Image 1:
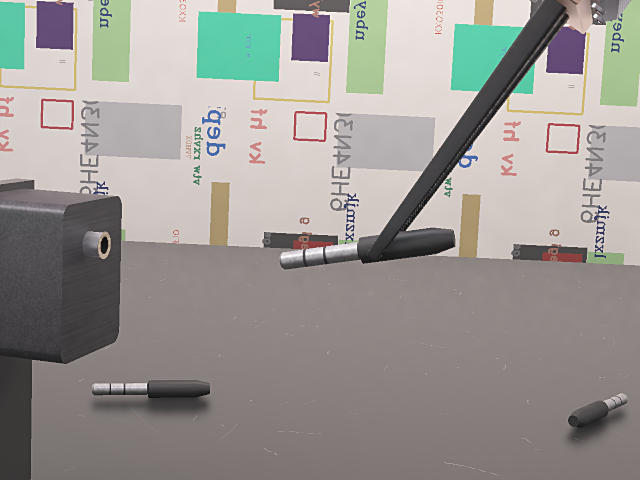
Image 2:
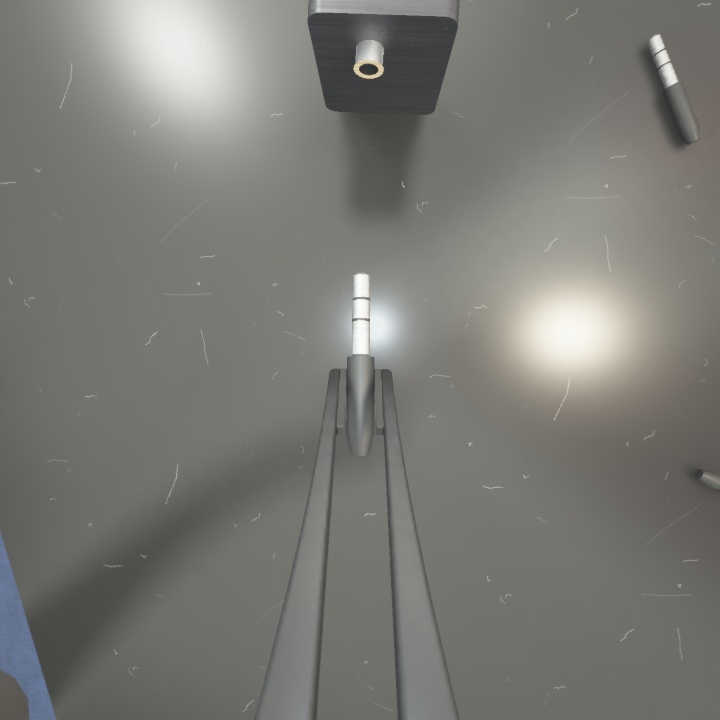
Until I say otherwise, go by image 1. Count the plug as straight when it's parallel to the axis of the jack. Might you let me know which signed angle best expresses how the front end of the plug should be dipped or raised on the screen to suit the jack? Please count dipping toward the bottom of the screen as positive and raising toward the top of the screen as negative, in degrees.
-12°
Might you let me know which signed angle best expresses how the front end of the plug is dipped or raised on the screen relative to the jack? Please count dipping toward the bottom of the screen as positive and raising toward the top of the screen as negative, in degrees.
+12°
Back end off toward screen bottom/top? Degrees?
Toward screen top, 12°
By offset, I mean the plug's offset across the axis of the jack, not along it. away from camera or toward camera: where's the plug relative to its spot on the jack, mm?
away from camera, 1.4 mm
